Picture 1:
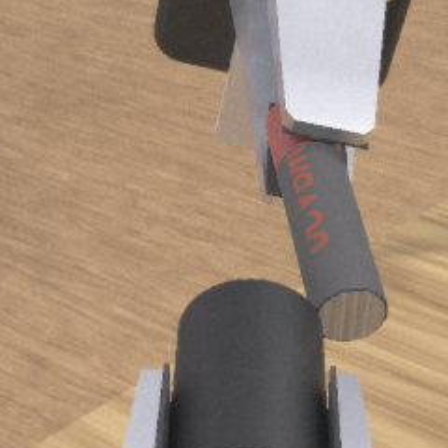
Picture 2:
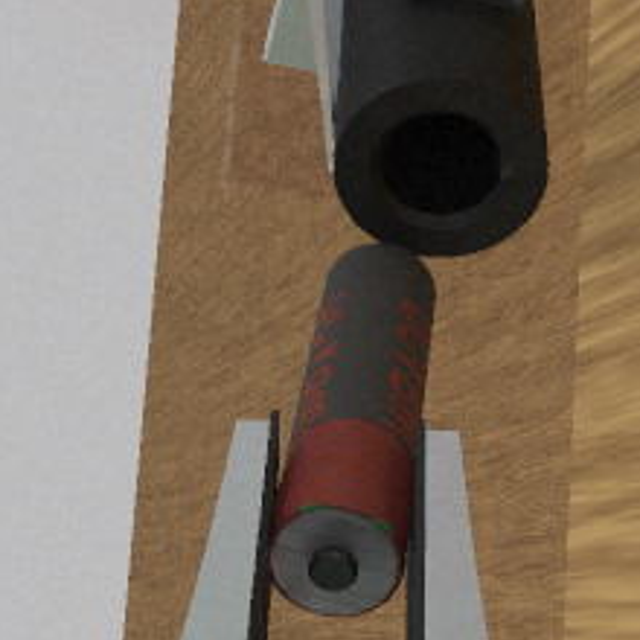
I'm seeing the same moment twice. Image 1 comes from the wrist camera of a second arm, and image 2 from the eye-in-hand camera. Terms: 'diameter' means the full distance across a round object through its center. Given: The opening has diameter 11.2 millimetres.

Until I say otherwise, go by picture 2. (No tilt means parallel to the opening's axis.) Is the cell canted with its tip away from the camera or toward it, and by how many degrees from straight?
Tip away from the camera, 10°
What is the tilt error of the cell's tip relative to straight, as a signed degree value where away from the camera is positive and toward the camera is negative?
+10°
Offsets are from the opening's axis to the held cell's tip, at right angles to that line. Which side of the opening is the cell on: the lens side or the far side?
the far side
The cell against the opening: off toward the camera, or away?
away
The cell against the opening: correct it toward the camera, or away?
toward the camera
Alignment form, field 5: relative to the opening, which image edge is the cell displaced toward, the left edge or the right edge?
Left edge
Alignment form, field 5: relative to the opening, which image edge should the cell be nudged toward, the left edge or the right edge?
Right edge
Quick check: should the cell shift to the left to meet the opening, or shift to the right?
It should shift to the right.
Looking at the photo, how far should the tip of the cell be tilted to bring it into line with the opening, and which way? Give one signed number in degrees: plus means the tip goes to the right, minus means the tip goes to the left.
-4°
